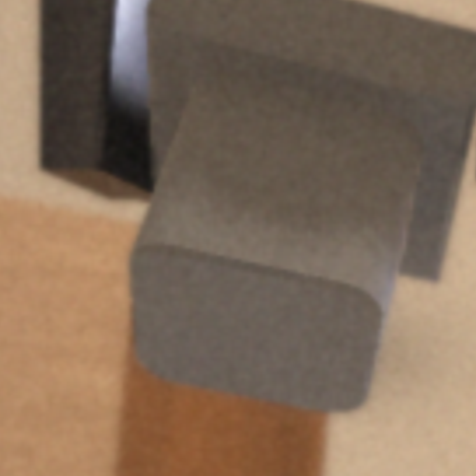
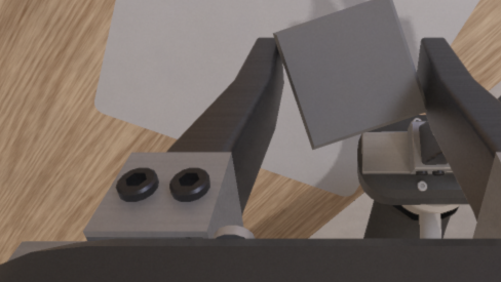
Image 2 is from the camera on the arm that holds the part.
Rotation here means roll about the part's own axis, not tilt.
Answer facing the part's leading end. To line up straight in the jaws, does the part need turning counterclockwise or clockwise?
counterclockwise

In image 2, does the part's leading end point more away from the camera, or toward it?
away

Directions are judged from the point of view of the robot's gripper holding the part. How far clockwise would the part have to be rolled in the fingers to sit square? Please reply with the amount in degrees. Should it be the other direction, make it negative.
+19

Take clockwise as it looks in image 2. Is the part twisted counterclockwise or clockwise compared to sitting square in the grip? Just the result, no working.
counterclockwise
